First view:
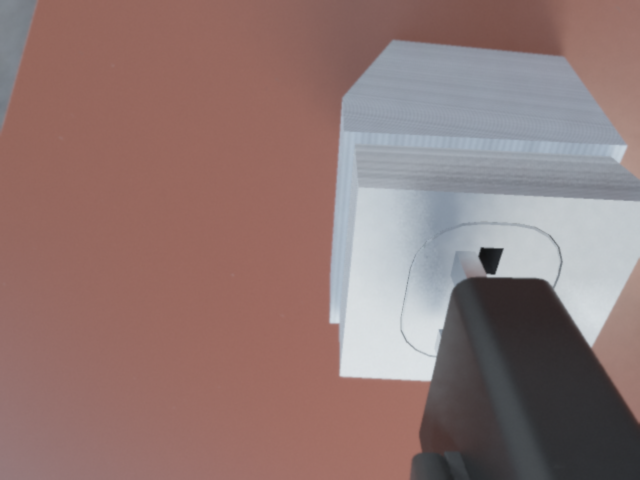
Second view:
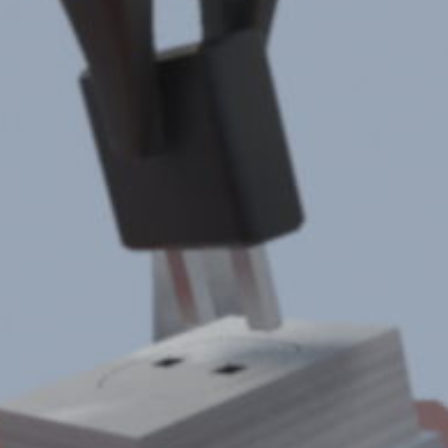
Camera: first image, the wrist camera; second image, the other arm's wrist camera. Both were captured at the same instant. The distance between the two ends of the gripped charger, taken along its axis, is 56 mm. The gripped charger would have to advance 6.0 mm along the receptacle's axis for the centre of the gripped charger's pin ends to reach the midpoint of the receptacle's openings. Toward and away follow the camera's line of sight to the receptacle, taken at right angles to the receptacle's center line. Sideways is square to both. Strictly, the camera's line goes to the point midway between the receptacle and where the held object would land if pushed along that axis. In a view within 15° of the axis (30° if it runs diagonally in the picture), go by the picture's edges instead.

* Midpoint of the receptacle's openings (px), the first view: [476, 298]
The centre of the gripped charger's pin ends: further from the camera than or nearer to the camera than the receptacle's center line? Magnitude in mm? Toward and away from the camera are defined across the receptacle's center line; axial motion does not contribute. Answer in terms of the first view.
Nearer, 6.8 mm
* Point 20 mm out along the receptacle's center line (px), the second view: [175, 270]
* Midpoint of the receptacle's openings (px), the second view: [197, 365]
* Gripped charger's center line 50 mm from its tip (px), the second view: [171, 82]
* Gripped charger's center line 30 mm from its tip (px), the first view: [493, 422]
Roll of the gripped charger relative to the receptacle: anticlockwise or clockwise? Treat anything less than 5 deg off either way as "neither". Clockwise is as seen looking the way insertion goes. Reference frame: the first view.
neither
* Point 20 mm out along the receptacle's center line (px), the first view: [502, 364]
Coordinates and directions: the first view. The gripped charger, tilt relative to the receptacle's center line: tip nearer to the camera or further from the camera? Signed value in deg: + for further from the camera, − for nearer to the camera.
0
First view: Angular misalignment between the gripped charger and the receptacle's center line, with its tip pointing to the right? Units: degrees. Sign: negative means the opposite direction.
-1
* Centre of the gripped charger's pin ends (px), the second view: [232, 326]
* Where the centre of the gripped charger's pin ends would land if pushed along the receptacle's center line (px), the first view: [447, 284]
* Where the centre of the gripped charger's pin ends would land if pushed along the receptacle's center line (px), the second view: [238, 355]
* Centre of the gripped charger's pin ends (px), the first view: [452, 302]
